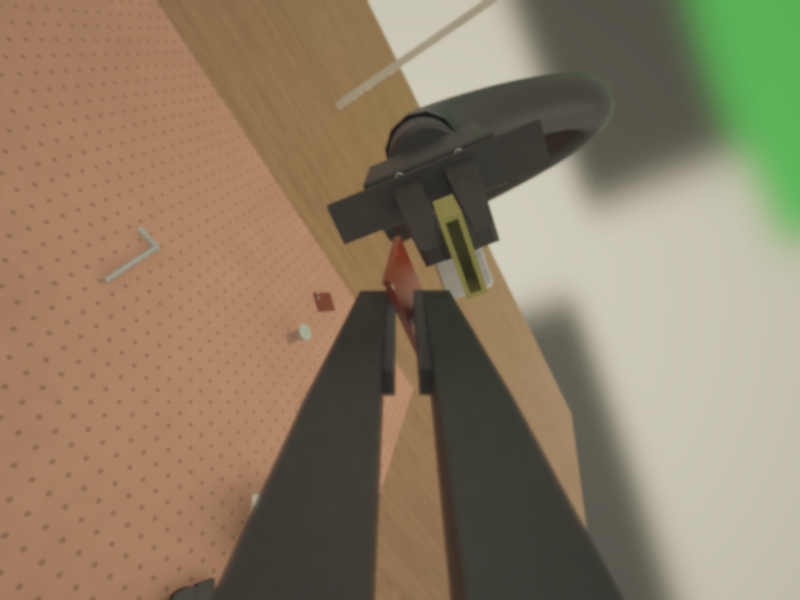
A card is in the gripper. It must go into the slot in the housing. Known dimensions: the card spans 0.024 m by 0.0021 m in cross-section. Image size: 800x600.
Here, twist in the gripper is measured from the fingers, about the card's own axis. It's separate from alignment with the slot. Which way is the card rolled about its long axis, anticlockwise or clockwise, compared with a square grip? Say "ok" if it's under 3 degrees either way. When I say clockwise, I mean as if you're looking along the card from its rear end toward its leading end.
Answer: Anticlockwise
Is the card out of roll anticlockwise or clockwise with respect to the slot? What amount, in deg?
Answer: 1 degree anticlockwise
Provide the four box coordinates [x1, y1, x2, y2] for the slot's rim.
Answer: [445, 218, 482, 293]
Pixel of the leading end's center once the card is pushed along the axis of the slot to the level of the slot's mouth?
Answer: (411, 269)
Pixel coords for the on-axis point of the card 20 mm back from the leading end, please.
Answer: (407, 298)
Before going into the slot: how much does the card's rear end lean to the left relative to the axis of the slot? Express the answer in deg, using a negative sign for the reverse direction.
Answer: 5
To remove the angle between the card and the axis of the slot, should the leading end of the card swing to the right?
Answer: No
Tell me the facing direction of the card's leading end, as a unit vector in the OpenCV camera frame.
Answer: [0.08, -0.47, 0.88]
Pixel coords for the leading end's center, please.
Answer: (411, 269)
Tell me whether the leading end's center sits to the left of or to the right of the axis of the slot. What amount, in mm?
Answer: 17.4 mm left
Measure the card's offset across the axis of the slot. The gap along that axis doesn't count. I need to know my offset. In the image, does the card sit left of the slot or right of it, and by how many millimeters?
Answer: Left of it, 17.4 mm
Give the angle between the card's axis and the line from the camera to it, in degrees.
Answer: 24
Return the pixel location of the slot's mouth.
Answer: (464, 258)
